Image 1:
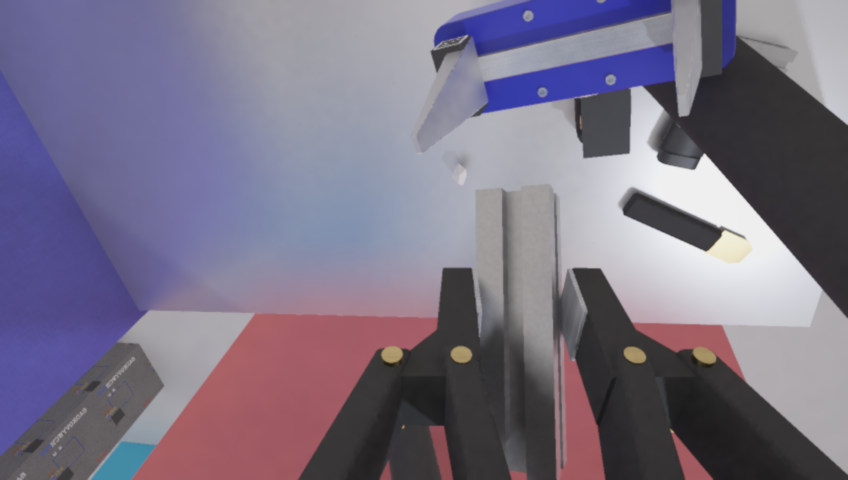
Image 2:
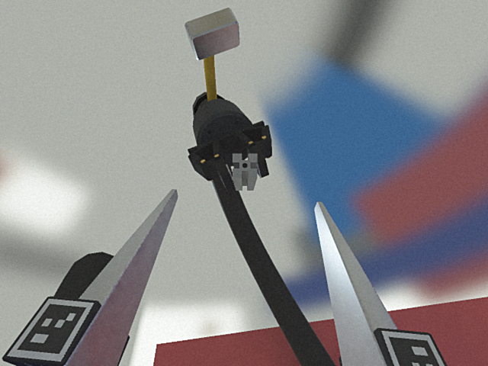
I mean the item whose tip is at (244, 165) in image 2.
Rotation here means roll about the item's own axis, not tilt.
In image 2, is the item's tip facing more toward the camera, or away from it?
toward
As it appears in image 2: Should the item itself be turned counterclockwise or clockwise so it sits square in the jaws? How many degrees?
counterclockwise, 22°
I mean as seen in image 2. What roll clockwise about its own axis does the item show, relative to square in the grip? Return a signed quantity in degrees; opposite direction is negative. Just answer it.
22
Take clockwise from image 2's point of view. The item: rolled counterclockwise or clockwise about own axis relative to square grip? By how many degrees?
clockwise, 22°
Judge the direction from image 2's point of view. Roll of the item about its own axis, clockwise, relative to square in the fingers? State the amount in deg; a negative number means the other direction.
22
